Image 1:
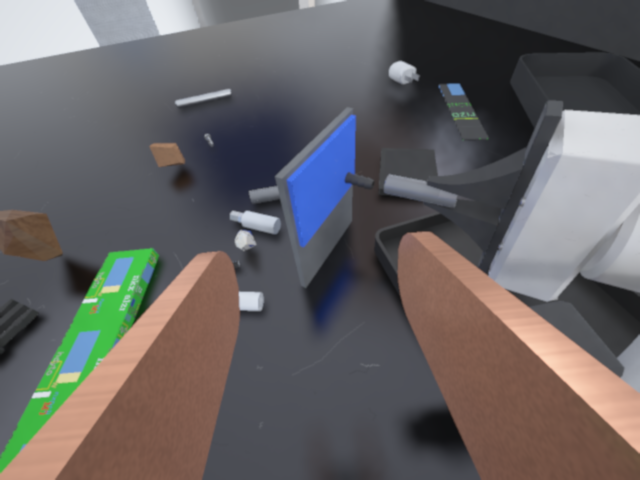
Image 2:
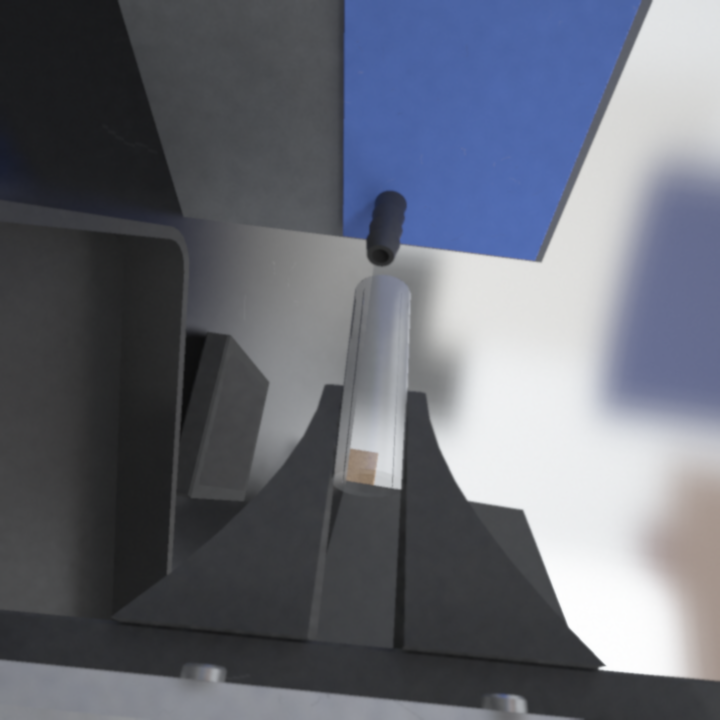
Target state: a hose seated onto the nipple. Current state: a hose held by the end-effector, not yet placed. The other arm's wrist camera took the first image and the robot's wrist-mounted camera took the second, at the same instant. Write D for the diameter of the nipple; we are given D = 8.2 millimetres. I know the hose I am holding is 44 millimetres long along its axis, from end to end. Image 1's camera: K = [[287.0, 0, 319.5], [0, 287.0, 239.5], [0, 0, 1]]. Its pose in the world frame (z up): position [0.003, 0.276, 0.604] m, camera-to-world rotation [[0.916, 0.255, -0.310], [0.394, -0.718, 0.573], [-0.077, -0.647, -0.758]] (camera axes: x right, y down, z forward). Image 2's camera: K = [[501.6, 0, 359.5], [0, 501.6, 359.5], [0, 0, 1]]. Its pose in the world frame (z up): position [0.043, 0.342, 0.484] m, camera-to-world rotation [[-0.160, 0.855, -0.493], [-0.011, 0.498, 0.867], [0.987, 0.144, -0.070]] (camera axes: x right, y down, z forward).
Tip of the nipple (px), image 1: x=372, y=184
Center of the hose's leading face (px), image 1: x=387, y=183
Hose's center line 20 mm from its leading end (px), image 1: x=416, y=189
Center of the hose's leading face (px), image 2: x=382, y=294
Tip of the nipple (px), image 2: x=380, y=256
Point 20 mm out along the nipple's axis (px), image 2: x=367, y=321
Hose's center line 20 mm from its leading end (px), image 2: x=376, y=367
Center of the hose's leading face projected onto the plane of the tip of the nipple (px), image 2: x=387, y=266
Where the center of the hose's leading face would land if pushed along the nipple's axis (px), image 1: x=374, y=180
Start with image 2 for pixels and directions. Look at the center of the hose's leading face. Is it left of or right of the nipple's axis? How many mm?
2.1 mm right
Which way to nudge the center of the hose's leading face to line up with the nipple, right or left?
Left
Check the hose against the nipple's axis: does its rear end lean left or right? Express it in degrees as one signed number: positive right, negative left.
4
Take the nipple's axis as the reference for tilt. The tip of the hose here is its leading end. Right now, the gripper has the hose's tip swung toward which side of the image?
Left
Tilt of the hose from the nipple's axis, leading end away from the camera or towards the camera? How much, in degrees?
1° towards
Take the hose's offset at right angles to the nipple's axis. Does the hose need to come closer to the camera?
Yes.
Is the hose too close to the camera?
No.
